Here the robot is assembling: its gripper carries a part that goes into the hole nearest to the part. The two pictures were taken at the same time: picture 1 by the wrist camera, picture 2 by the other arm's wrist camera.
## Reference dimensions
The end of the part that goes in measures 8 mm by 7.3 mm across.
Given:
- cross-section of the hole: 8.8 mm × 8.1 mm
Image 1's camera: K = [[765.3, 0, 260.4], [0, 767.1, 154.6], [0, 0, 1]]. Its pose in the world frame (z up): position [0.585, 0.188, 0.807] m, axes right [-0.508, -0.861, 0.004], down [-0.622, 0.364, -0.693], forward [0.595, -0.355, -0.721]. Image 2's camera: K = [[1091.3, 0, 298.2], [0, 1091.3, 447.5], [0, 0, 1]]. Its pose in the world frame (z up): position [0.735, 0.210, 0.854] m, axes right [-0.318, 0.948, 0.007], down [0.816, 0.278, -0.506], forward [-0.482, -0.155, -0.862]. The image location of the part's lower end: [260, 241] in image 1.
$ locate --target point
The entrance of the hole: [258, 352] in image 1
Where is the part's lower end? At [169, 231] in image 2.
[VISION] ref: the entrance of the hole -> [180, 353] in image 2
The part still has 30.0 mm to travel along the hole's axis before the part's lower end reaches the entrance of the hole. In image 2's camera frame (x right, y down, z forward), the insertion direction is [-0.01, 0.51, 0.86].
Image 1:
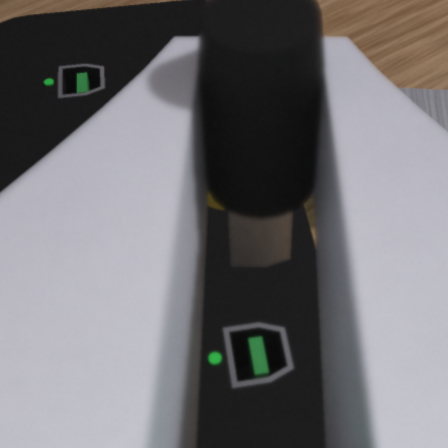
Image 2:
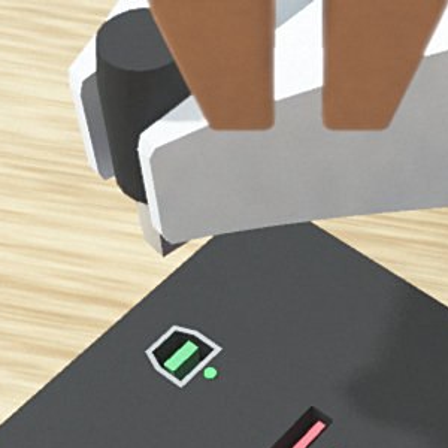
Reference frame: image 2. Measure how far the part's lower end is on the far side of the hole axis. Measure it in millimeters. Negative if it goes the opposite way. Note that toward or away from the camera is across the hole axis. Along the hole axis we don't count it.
+0.9
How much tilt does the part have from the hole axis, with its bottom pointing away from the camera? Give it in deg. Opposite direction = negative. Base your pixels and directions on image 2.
0
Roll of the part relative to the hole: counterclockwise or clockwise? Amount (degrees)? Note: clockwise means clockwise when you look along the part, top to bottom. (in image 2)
clockwise, 10 deg
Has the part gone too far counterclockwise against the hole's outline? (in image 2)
No
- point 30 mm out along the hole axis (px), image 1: [258, 233]
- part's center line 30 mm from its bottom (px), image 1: [261, 55]
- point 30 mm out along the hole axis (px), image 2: [163, 236]
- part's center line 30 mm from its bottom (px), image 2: [147, 70]
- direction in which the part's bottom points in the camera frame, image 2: [-0.01, 0.50, 0.86]
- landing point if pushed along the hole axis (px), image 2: [186, 348]
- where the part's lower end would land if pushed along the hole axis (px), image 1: [259, 360]
